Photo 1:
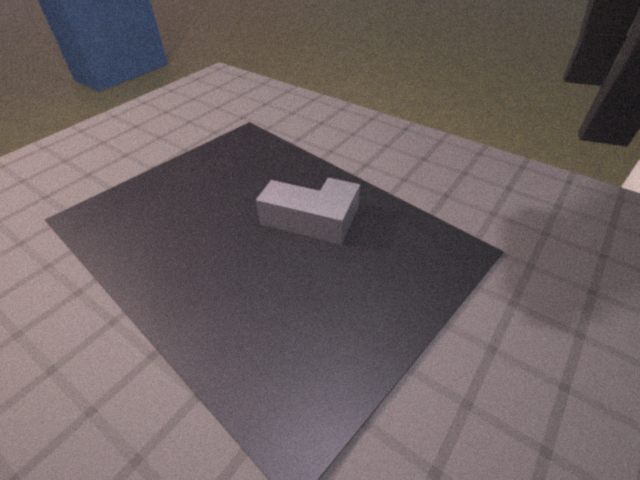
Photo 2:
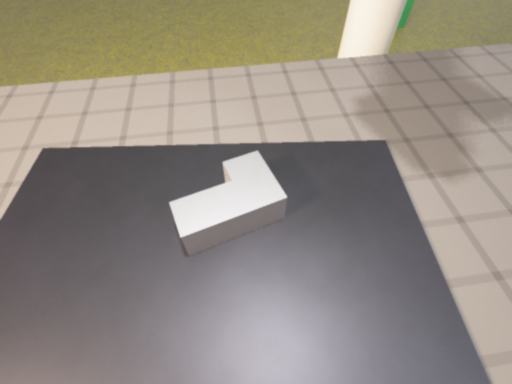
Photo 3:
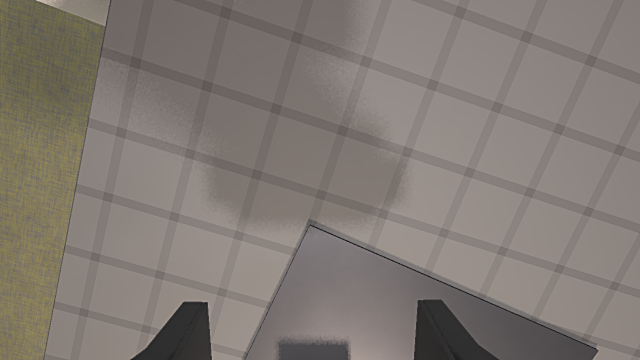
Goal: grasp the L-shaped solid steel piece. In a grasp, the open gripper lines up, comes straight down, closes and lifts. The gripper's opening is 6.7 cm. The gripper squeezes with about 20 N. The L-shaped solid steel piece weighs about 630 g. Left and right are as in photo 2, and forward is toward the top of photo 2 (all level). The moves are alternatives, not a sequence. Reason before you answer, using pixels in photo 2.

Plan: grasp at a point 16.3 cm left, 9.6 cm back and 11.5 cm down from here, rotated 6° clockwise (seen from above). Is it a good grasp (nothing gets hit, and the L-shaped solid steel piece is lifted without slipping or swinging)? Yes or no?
Open fingertips: (205, 182) and (230, 255)
Their height above the table: 1.4 cm
Way in: clear.
The fingers overlap it by 1.4 cm from their tips.
Width at the pads: 3.1 cm
Once gripped, the pads press on it head-on.
Weight: about 630 g
Center of mass: (233, 202), 1.6 cm horizontally from the middle of where it's gripped
The pads can hold that.
Answer: Yes

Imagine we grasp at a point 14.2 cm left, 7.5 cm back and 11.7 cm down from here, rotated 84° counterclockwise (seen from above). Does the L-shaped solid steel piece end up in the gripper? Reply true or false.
Open fingertips: (203, 206) and (284, 182)
Their height above the table: 1.1 cm
Way in: a finger hits the L-shaped solid steel piece at (197, 192).
Answer: false

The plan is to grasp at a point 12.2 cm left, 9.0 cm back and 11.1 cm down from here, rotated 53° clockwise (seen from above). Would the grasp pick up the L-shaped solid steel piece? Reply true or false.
Open fingertips: (250, 242) and (289, 174)
Their height above the table: 1.8 cm
Way in: clear.
The fingers overlap it by 1.0 cm from their tips.
They meet a corner or a slope.
That's too steep for friction to hold.
Answer: false

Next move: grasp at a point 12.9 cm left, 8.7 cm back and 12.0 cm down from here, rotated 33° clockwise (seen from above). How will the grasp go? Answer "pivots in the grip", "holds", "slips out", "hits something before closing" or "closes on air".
Open fingertips: (258, 248) and (266, 175)
Their height above the table: 0.9 cm
Way in: a finger hits the L-shaped solid steel piece at (253, 157).
Answer: hits something before closing

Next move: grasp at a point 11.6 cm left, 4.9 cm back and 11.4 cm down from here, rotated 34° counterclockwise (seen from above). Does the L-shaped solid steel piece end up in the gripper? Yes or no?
Open fingertips: (243, 152) and (315, 181)
Their height above the table: 1.5 cm
Way in: clear.
The fingers overlap it by 1.3 cm from their tips.
They meet a corner or a slope.
That's too steep for friction to hold.
Answer: No

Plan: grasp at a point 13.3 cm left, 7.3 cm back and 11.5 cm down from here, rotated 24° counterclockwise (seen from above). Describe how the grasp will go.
Open fingertips: (226, 169) and (292, 212)
Their height above the table: 1.3 cm
Way in: clear.
The fingers overlap it by 1.4 cm from their tips.
Width at the pads: 5.8 cm
Once gripped, the pads press on it head-on.
Weight: about 630 g
Center of mass: (233, 202), 2.1 cm horizontally from the middle of where it's gripped
The pads can hold that.
Answer: It's held firmly, and lifts cleanly.

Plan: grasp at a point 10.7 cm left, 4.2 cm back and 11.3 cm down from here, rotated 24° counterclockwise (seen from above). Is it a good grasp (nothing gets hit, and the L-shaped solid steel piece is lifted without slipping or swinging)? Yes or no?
Open fingertips: (256, 141) and (322, 178)
Their height above the table: 1.5 cm
Way in: clear.
Between the pads: nothing. They close 0.6 cm to the side of it.
Answer: No
